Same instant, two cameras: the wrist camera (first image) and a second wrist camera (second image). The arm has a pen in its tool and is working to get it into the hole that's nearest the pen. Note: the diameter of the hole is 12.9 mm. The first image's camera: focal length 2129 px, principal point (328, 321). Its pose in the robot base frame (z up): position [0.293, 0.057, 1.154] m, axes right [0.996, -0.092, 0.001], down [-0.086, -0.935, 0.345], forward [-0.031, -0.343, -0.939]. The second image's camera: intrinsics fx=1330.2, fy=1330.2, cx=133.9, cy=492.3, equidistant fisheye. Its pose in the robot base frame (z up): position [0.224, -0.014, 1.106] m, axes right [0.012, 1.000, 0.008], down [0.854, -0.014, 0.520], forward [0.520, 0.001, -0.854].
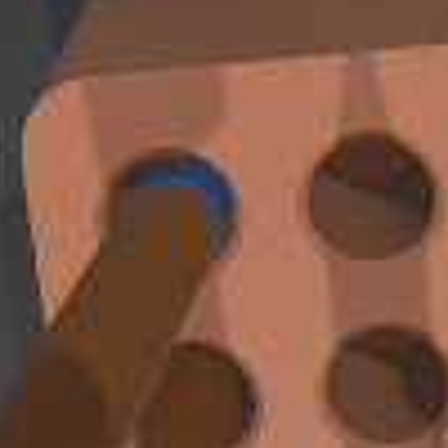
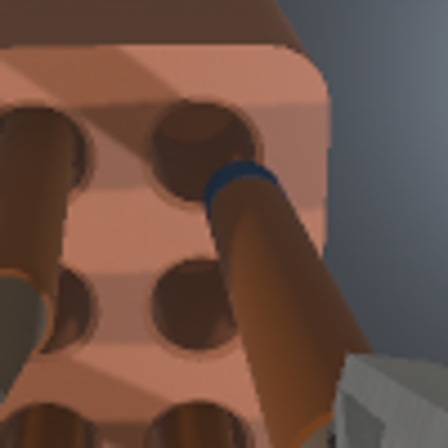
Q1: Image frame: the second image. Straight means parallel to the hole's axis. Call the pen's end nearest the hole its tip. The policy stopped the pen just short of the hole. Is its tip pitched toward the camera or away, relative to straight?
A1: Its tip is pitched away from the camera.

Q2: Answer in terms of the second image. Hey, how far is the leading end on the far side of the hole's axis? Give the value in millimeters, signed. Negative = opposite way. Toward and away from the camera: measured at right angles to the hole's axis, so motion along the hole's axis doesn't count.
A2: +3.7

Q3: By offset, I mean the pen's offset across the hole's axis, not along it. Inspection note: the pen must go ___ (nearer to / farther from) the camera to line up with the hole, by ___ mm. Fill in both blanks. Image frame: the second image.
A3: Nearer to, 3.7 mm

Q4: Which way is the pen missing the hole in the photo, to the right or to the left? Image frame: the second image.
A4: It's missing it to the right.

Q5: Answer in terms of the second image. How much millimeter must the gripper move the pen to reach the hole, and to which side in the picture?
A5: 3.5 mm to the left
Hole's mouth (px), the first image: (168, 220)
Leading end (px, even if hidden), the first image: (187, 200)
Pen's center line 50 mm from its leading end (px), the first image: (79, 396)
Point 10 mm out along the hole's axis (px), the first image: (161, 251)
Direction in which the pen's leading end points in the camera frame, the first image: [0.10, -0.34, 0.94]
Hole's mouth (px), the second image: (202, 155)
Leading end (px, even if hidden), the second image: (242, 198)
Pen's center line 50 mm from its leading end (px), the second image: (300, 338)
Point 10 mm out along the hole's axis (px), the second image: (207, 180)
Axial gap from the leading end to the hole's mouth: 7.8 mm
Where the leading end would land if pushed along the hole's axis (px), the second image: (236, 177)
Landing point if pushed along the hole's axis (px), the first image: (192, 176)
